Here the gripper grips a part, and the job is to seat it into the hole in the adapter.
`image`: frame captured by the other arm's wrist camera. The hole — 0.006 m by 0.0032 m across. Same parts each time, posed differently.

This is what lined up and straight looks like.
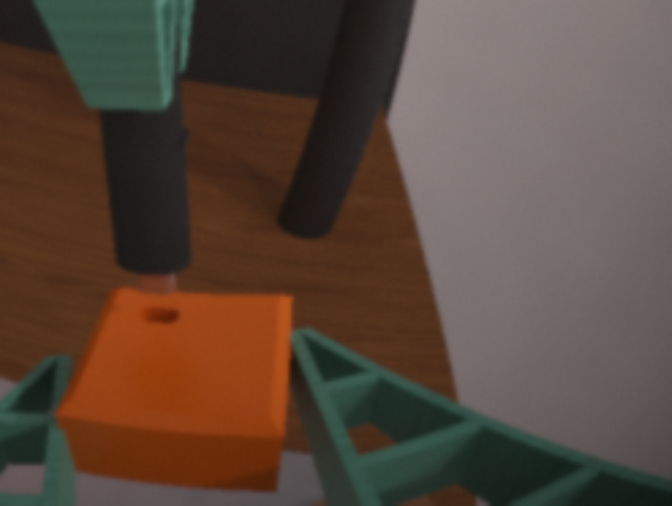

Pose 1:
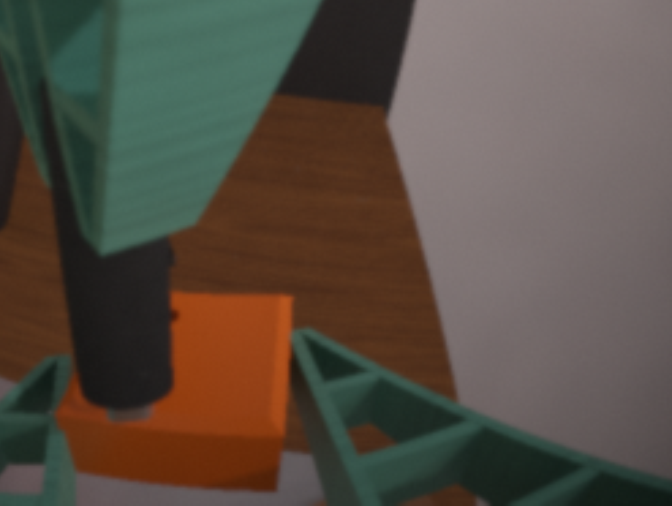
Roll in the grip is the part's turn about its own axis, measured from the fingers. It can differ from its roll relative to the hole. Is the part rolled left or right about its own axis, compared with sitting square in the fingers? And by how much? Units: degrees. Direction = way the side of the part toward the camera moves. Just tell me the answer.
Left, 18°
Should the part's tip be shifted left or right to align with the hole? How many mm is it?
Right, 5 mm
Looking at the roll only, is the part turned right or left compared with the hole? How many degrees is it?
Right, 22°

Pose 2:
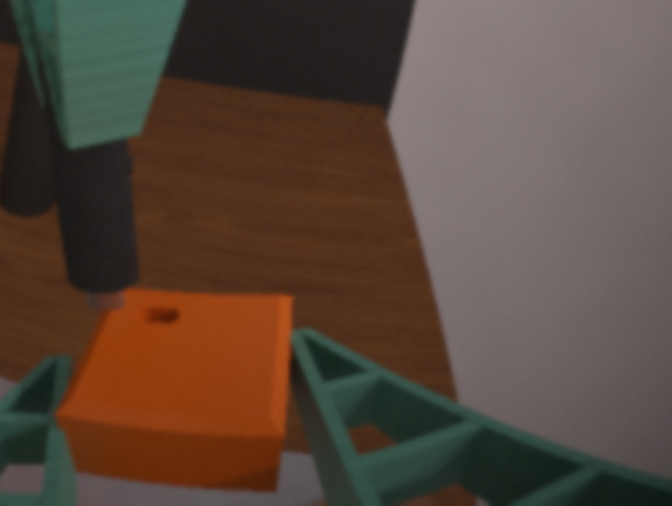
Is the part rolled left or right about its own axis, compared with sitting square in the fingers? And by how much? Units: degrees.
Left, 23°
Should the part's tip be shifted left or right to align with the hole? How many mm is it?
Right, 7 mm
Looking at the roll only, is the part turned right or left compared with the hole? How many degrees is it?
Right, 11°

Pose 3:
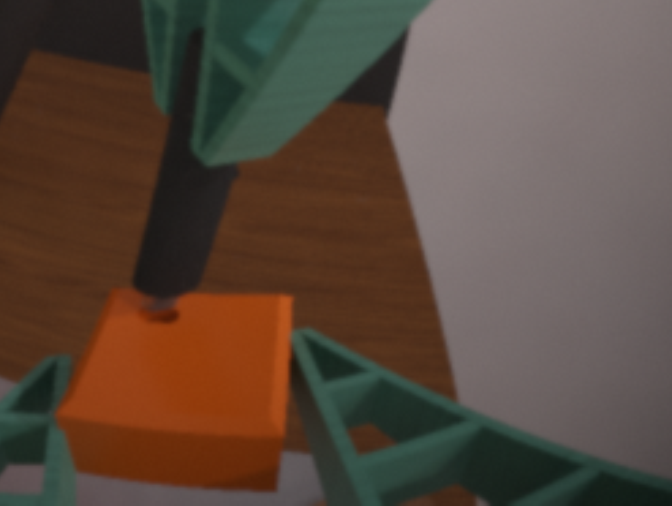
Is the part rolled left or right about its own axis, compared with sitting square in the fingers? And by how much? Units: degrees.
0°
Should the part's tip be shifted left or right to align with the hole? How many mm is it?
0 mm
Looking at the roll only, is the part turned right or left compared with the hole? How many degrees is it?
Right, 35°

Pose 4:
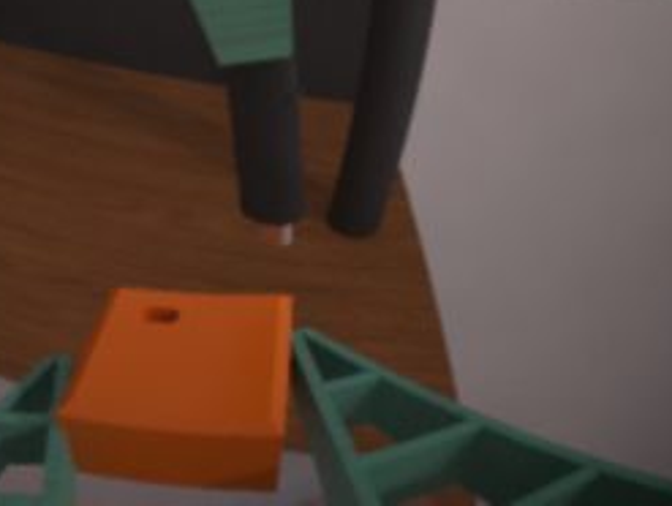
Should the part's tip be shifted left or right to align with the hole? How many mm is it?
Left, 16 mm
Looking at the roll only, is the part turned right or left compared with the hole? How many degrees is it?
Left, 31°

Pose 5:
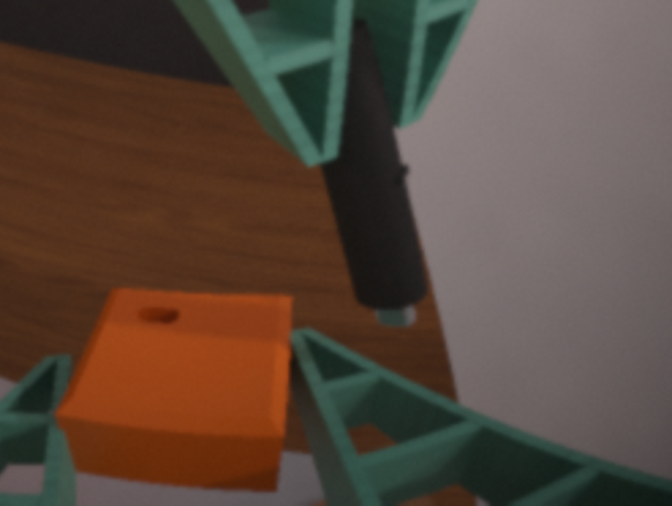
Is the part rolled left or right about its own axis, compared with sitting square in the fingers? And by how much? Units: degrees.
Right, 28°
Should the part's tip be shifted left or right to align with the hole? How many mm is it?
Left, 32 mm
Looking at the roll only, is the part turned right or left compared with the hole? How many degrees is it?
Left, 29°
